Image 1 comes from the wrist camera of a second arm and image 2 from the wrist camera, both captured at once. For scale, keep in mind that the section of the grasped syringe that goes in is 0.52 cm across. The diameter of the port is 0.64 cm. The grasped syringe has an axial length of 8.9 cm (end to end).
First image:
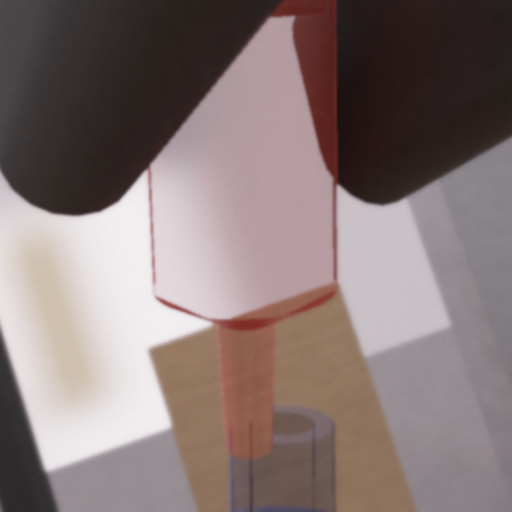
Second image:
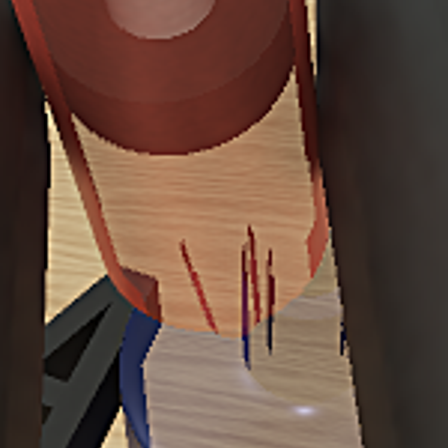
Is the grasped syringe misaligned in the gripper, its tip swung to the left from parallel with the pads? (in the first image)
no
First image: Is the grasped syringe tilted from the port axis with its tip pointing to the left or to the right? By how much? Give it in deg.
right, 1°
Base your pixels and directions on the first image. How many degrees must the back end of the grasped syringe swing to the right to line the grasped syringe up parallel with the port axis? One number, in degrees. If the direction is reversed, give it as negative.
1
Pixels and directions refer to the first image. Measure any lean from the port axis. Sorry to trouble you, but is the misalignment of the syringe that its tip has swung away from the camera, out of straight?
Yes
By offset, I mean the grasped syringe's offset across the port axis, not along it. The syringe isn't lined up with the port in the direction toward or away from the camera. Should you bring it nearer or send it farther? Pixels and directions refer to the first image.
Farther
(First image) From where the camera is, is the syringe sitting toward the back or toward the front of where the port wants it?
front
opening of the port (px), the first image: (282, 423)
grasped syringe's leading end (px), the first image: (249, 446)
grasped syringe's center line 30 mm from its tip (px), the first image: (240, 111)
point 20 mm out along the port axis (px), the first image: (280, 221)
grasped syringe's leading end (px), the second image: (233, 313)
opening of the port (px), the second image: (309, 261)
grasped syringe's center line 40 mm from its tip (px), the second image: (169, 28)
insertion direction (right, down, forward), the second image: [-0.01, 0.47, 0.88]
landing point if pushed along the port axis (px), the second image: (233, 316)
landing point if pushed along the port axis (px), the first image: (249, 451)
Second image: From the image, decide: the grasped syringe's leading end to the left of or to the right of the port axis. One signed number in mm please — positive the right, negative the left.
-5.8
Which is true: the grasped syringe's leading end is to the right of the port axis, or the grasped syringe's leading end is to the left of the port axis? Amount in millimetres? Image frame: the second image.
left, 5.8 mm
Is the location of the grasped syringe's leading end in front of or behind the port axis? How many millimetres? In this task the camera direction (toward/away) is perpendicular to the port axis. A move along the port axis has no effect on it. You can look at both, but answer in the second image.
in front, 5.0 mm
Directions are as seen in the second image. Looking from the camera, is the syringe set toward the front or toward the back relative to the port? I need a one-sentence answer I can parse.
It is set toward the front.
